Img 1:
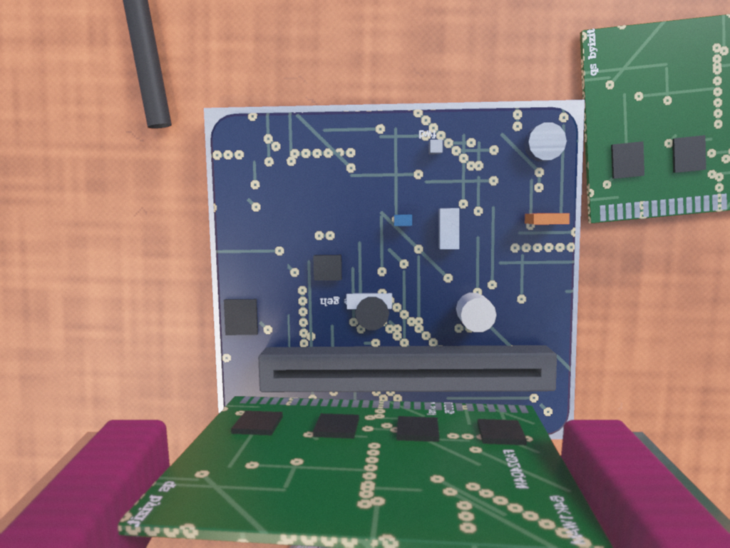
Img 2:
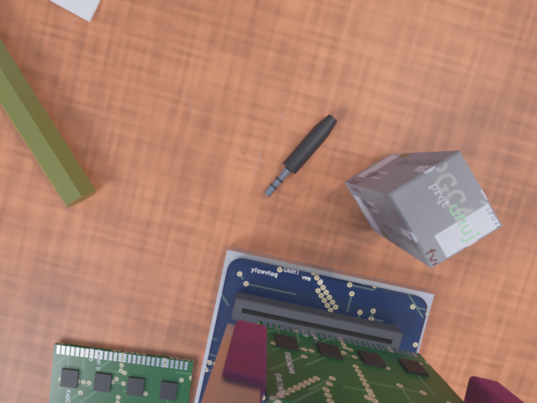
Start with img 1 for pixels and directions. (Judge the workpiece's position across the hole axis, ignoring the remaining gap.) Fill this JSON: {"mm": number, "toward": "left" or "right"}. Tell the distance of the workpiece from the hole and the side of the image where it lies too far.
{"mm": 6.0, "toward": "left"}

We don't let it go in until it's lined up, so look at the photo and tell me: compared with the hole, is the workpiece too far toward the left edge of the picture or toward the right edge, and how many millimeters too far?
Toward the left edge, 6.0 mm

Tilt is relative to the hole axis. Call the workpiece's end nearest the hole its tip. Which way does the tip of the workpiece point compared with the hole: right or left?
Right

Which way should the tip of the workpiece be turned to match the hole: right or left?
Left

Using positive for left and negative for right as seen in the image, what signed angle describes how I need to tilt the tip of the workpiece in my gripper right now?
4°

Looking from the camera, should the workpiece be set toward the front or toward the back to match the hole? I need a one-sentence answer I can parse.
It should be set toward the front.

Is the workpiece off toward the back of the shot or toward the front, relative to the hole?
Toward the back
